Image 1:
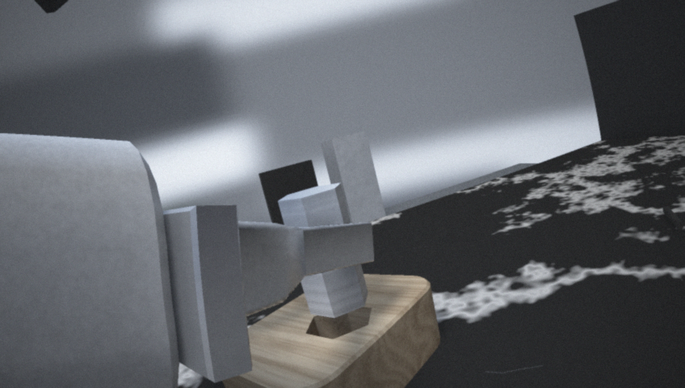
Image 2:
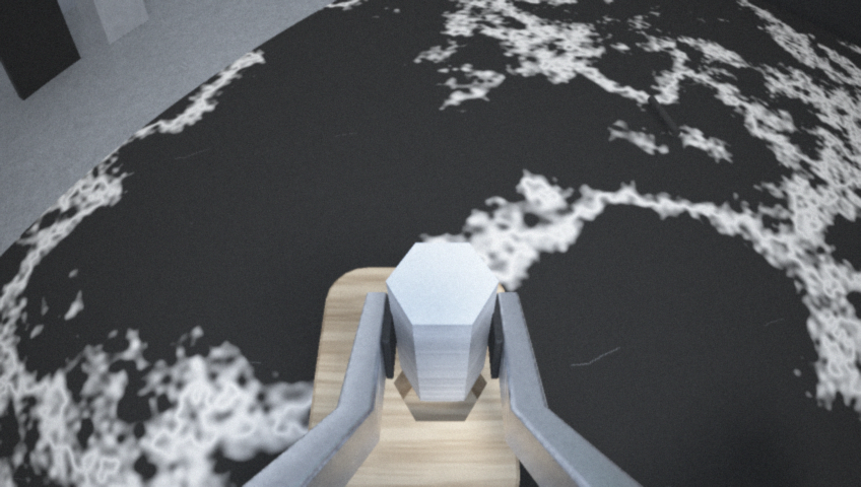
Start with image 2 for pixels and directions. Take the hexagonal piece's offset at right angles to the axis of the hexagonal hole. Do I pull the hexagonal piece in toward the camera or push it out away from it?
Pull it in toward the camera, 2 mm.

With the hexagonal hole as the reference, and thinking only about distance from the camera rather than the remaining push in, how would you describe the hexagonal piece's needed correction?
Closer to the camera
